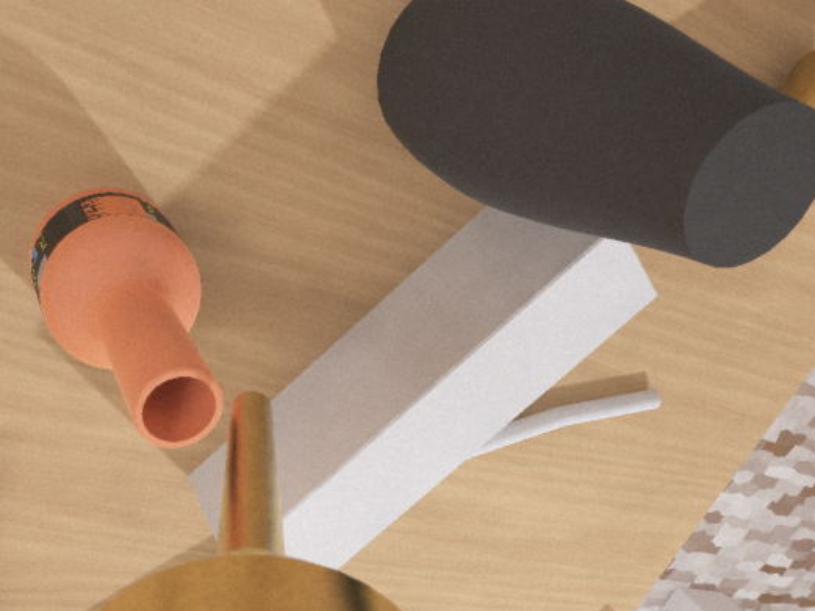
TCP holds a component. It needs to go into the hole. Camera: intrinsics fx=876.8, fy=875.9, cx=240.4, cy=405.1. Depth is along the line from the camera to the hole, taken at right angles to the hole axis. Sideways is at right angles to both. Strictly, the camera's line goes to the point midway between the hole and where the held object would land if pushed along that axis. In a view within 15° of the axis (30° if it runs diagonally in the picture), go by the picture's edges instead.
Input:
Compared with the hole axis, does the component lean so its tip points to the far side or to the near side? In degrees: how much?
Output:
far side, 15°

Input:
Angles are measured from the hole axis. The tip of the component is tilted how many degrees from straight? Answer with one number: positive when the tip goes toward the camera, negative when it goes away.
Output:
-15°

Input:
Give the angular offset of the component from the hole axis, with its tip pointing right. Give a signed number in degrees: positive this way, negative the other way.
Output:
14

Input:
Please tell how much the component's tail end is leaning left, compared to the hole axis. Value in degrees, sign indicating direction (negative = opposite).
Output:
14
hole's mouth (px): (179, 409)
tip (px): (251, 410)
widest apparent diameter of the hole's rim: 77 px
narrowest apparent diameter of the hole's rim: 62 px
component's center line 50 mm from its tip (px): (251, 588)
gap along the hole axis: 0.4 cm
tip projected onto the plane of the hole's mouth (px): (243, 396)
